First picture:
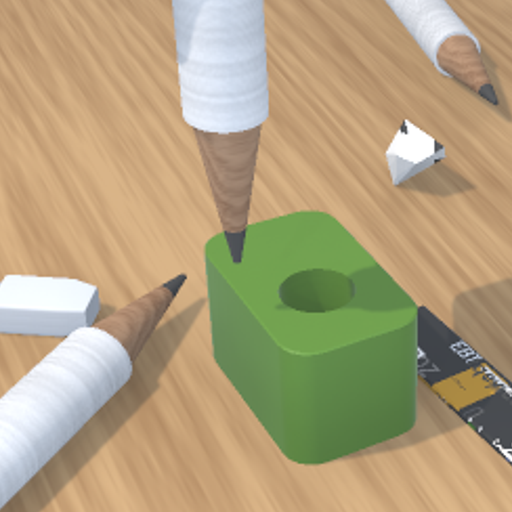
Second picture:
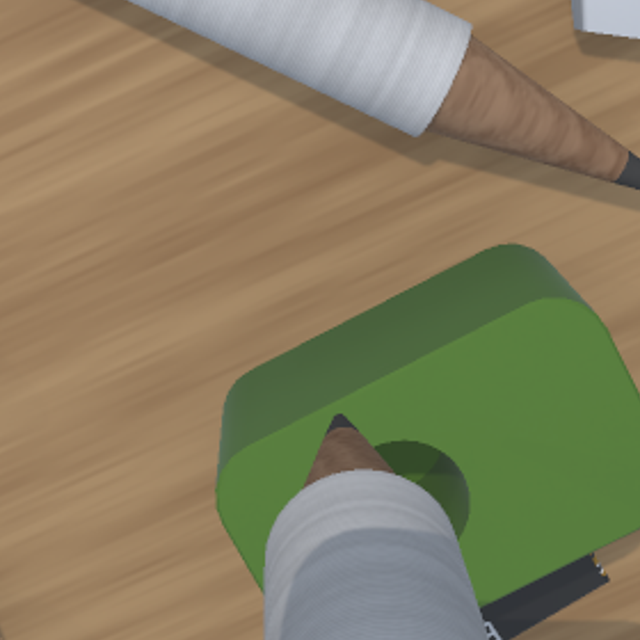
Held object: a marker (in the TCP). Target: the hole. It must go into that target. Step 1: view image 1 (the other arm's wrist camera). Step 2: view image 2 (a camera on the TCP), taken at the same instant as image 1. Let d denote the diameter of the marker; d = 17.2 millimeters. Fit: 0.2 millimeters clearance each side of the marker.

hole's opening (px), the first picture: [317, 290]
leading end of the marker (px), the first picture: [237, 261]
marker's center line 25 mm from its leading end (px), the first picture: [229, 163]
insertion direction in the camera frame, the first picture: [-0.09, 0.82, 0.56]
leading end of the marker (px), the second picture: [339, 420]
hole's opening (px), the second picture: [401, 505]
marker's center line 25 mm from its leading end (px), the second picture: [353, 507]
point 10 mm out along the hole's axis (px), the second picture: [409, 538]
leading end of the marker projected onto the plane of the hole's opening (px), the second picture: [333, 382]
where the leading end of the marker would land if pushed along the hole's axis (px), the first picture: [241, 313]
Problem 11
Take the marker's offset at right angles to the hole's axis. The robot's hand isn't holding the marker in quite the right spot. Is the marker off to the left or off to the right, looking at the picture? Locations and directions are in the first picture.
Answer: It's off to the left.
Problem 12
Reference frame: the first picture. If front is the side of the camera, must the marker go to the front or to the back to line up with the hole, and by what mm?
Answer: To the back, 7 mm.
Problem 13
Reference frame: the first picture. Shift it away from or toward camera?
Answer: Away
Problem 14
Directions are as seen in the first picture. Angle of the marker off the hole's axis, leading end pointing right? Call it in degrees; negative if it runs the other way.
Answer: 0
